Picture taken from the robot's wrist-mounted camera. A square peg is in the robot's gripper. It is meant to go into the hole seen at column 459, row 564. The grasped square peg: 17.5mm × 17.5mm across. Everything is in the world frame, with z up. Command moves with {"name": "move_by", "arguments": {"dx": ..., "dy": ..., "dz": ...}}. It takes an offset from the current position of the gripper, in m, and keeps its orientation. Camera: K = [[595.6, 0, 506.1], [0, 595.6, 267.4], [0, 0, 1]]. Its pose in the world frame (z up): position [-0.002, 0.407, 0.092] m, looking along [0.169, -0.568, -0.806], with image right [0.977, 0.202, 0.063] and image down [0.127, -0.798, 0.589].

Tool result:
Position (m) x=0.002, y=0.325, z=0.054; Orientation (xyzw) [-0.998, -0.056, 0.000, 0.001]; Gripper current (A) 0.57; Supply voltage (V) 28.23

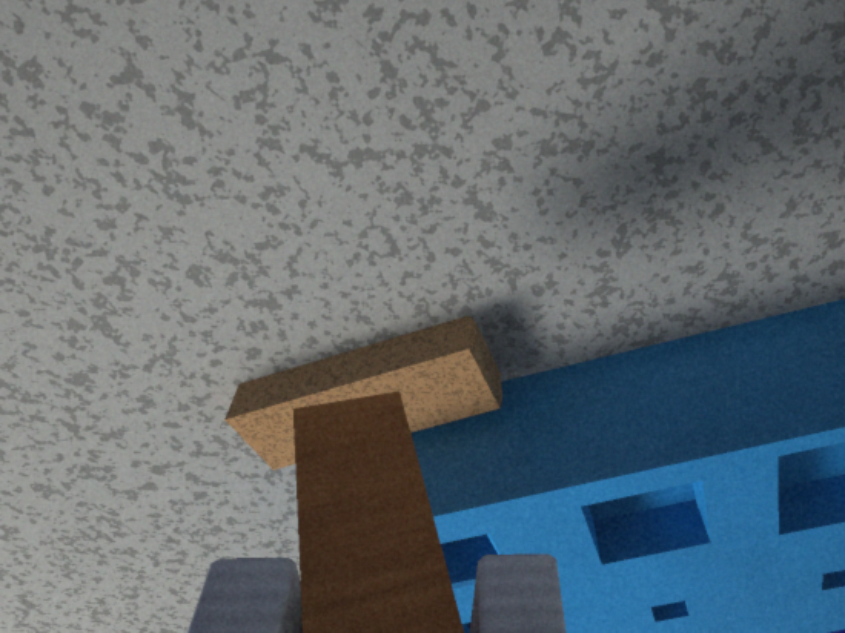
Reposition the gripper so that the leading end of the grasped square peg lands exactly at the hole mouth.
{"name": "move_by", "arguments": {"dx": 0.028, "dy": -0.051, "dz": -0.004}}
